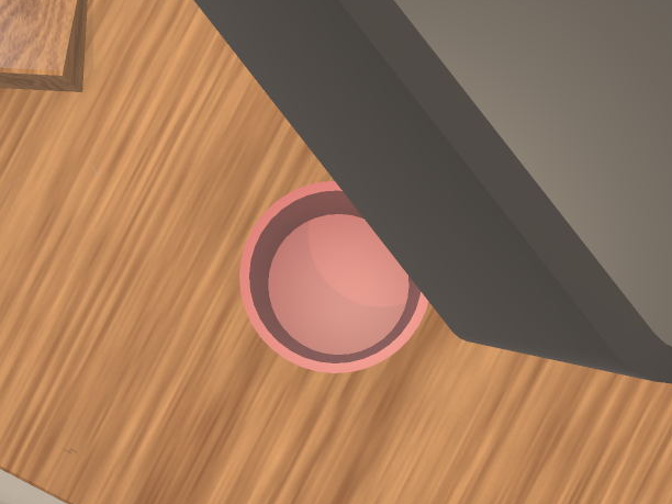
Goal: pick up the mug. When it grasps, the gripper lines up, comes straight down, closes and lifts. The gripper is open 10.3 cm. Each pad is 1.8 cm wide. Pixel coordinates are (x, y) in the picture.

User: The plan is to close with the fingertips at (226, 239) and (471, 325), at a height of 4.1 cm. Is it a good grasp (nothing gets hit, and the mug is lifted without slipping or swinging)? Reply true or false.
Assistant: true
